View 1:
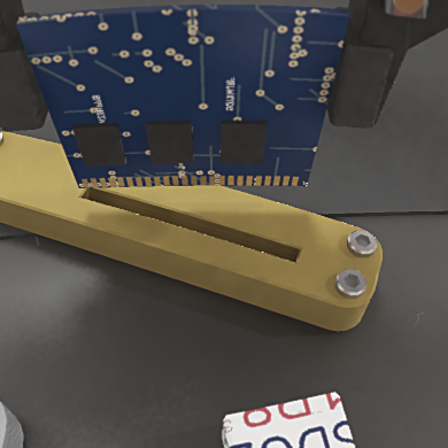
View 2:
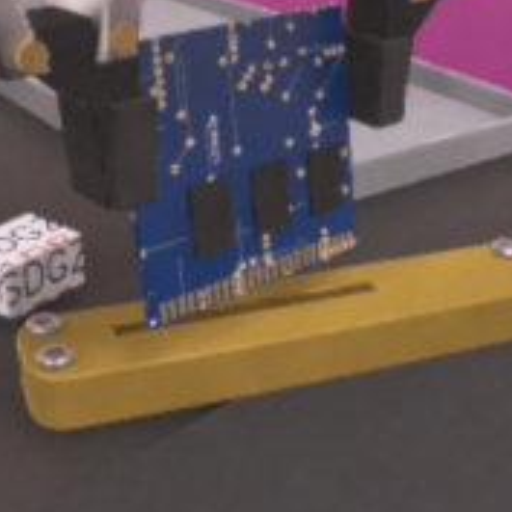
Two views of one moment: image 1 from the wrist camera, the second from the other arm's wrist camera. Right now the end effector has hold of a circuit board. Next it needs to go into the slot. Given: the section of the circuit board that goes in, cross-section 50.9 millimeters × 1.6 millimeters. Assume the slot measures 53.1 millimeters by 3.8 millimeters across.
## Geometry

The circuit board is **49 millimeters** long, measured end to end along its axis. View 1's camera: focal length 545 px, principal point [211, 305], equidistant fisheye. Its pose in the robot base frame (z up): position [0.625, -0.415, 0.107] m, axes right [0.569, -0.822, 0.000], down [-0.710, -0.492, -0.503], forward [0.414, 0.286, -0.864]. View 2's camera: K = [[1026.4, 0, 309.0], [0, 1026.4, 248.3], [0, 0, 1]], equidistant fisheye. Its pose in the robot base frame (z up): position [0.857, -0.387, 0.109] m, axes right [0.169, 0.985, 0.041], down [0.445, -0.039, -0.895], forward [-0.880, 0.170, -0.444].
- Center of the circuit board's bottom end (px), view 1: [191, 183]
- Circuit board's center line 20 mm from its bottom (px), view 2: [250, 181]
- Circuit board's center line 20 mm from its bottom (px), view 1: [187, 125]
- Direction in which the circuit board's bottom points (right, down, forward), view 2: [0.07, 0.94, 0.33]

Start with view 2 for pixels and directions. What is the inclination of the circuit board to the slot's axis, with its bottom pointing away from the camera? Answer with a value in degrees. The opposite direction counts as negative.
-7.3

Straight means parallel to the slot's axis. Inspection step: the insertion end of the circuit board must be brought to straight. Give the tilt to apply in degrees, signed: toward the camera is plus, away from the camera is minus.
-7.3°

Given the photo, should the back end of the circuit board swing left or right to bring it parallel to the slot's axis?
Right
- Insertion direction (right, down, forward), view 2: [-0.04, 0.89, 0.44]
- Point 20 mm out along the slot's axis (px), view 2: [250, 211]

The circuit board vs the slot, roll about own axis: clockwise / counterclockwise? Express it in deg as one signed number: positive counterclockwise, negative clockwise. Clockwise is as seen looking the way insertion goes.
+21.2

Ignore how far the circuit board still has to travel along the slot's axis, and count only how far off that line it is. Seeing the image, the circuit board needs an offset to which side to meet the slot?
The left

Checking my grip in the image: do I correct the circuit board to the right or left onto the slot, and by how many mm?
Left, 2.0 mm
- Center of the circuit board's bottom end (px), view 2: [259, 285]
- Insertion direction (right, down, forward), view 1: [0.00, 0.50, 0.86]
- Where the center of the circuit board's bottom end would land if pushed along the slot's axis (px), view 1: [192, 204]
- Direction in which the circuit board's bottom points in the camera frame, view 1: [0.01, 0.35, 0.94]
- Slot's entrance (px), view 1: [185, 220]
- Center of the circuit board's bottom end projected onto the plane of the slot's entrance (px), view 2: [258, 318]
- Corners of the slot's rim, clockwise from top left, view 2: [112, 324], [367, 280], [376, 289], [117, 334]
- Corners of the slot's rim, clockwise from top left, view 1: [88, 185], [300, 248], [295, 261], [80, 196]
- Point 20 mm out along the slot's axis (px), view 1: [181, 156]

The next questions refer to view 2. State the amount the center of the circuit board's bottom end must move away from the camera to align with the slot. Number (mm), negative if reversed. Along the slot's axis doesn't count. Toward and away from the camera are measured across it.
+4.5

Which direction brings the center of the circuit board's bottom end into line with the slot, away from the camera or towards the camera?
Away
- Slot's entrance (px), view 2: [248, 306]

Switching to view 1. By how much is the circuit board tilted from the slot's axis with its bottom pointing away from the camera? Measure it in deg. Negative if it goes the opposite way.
+9.4

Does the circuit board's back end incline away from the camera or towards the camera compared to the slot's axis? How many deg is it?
9.4° towards
